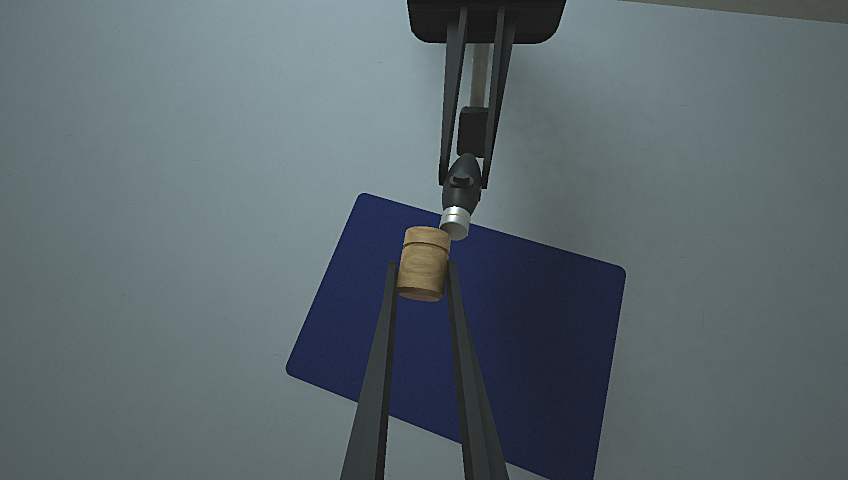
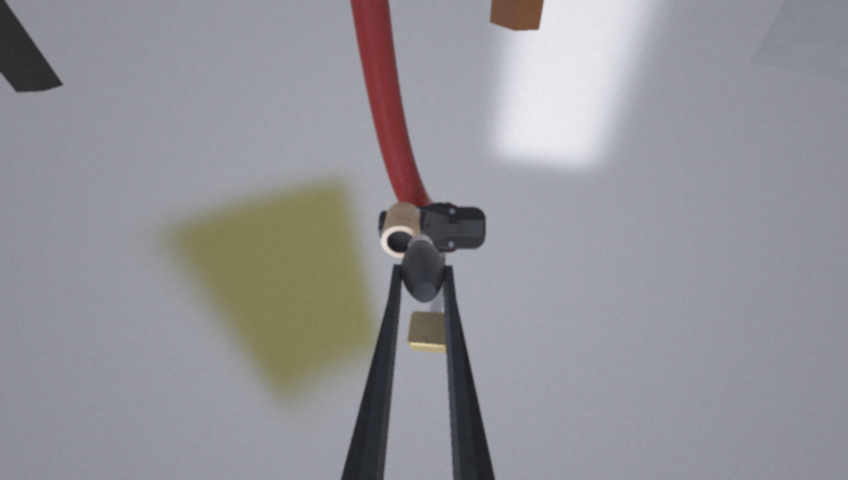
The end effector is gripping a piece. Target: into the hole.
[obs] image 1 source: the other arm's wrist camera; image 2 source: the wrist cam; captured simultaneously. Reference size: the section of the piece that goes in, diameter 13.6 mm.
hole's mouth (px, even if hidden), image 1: (428, 235)
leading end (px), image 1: (453, 231)
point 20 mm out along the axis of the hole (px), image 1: (434, 197)
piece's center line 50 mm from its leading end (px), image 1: (467, 163)
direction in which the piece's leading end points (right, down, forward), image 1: [-0.21, 0.77, -0.60]
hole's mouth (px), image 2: (400, 242)
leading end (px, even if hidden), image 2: (420, 246)
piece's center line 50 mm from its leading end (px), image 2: (424, 289)
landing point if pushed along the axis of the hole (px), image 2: (420, 243)
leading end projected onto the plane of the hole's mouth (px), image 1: (452, 237)
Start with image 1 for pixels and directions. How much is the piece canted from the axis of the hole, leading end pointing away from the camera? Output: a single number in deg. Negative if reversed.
-17
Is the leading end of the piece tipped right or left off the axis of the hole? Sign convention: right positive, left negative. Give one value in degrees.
-4
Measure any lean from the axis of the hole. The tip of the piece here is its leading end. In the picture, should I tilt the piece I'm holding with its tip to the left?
No
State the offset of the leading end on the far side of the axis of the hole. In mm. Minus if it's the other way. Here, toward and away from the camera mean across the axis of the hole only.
-1.2
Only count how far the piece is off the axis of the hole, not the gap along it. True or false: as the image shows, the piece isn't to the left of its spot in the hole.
True
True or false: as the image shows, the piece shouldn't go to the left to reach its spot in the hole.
False
